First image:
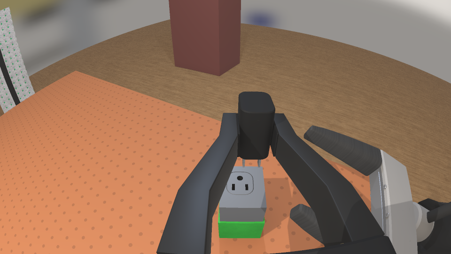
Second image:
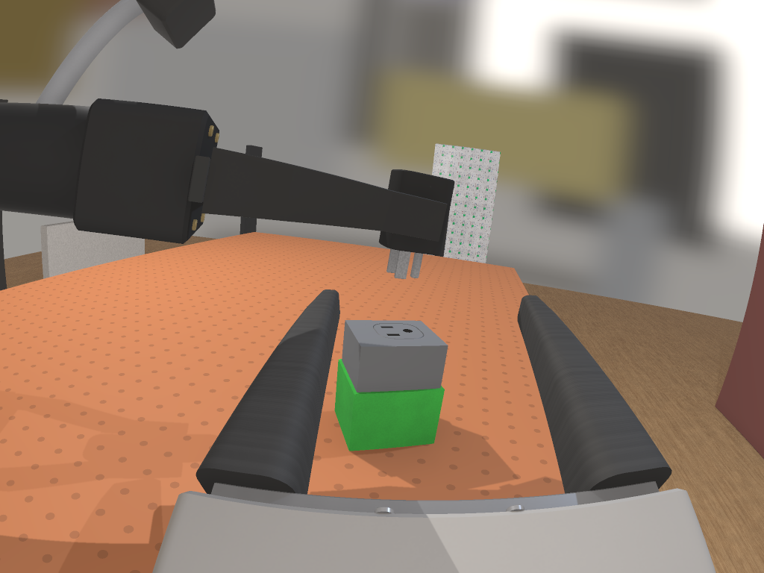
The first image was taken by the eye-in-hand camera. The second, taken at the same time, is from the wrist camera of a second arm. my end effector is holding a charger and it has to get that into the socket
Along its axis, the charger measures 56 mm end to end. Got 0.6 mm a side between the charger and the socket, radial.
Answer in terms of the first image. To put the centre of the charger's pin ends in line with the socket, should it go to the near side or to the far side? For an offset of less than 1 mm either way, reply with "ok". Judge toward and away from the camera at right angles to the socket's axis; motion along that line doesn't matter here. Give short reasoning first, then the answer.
The first image: tip at (250, 160), socket at (240, 182)
The second image: tip at (404, 276), socket at (398, 330)
Let g be the gap along the axis, d the offset away from the first image's camera, and s the offset to the right in the first image
s ≈ 7.7 mm
In the first image it looks 19.0 mm out along the axis: 0.61 g + 0.79 d - 0.02 s = 19.0
In the second image it looks 29.9 mm out along the axis: 0.94 g + 0.09 d - 0.32 s = 29.9
Solving: g = 34.7 mm, d = -2.5 mm
Answer: far side
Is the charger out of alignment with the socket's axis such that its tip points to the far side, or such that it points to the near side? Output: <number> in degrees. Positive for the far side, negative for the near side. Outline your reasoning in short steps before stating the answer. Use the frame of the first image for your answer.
If it were straight, the charger would be seen about 44° from end-on
It's seen about 47° from end-on
Its back end leans 47 - 44 = 3° to the far side, so its tip points to the near side
Answer: -3
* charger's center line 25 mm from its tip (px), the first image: (252, 137)
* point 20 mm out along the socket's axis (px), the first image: (240, 169)
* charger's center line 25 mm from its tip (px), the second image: (412, 231)
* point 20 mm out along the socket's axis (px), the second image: (402, 298)
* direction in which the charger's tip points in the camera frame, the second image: [-0.17, 0.96, 0.24]
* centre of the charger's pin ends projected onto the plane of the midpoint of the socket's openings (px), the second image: (397, 335)
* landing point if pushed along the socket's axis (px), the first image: (247, 185)
